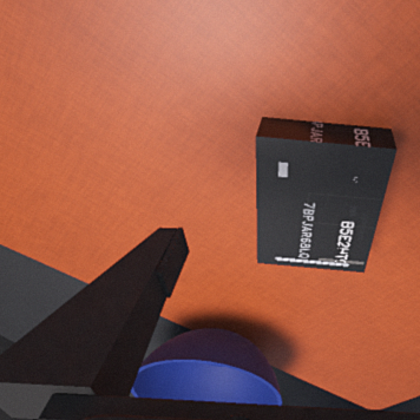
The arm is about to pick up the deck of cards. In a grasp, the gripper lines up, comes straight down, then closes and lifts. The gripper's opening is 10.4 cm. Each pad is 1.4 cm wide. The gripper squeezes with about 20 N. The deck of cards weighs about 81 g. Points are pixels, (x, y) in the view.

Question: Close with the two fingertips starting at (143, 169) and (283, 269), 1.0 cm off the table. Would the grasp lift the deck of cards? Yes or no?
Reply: No
